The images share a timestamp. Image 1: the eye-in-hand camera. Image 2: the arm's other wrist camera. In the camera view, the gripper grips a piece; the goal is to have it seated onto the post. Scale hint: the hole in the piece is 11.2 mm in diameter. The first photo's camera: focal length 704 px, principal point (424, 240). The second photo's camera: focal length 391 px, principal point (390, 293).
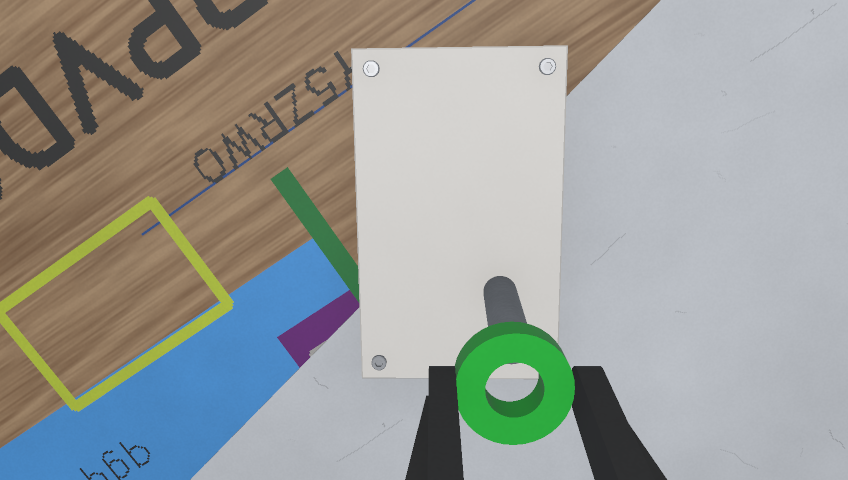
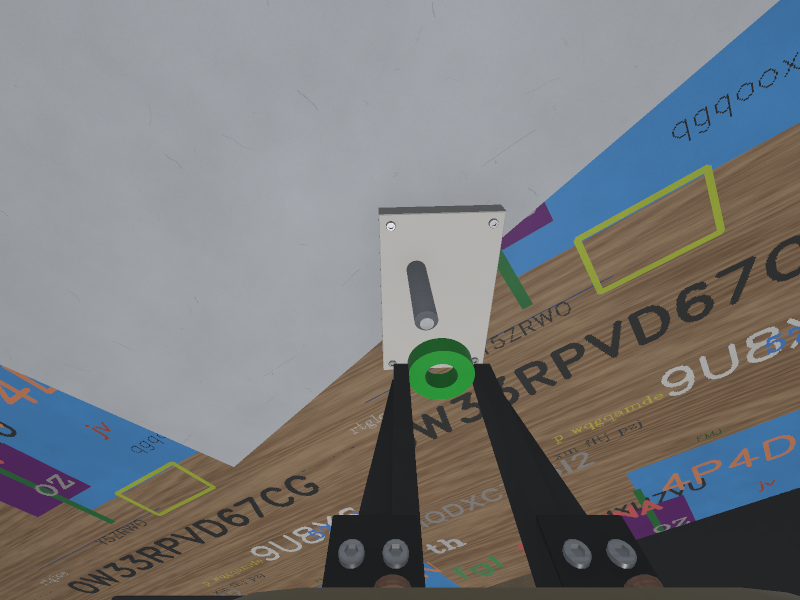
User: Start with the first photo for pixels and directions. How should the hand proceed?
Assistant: Swing the piece's rear end 2.3° left, pivoting on its leading end. Shift the piece 1.6 mm right and 2.3 mm away from the camera. Then push it straight on.
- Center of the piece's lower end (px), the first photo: (510, 375)
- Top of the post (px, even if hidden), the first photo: (512, 347)
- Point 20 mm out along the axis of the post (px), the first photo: (520, 384)
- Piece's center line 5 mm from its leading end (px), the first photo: (513, 385)
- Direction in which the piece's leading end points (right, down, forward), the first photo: [0.00, -0.22, 0.98]
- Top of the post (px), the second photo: (427, 323)
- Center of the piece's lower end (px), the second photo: (439, 362)
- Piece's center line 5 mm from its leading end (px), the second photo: (440, 372)
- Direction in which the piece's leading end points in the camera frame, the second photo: [0.00, -0.53, 0.85]
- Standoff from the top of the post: 20.2 mm
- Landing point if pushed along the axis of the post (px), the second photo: (431, 327)
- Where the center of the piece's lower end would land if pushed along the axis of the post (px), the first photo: (503, 339)
